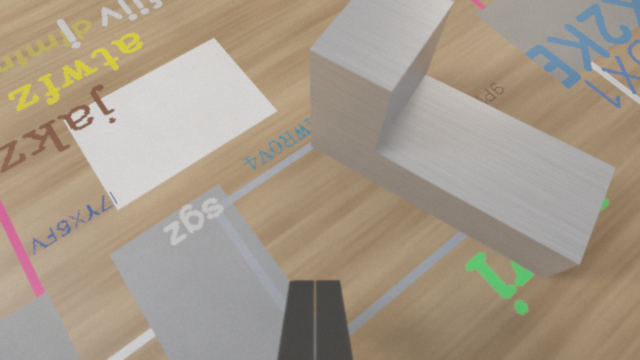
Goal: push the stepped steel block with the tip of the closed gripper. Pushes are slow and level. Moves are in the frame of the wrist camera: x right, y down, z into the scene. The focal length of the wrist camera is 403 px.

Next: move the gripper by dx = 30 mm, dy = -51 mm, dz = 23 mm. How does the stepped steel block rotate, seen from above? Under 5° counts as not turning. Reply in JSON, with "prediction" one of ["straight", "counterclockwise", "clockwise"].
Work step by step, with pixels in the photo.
The push goes from (314, 306) to (419, 109).
In the photo, it goes mostly up.
The center of mass is at (430, 131).
The push's line passes left of the center of mass.
Pushing up, left of the center of mass, turns it clockwise.
Answer: {"prediction": "clockwise"}

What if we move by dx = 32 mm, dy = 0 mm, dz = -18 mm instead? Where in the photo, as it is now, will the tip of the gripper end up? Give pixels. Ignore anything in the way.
(483, 336)

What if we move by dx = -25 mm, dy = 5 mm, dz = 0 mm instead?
(208, 327)
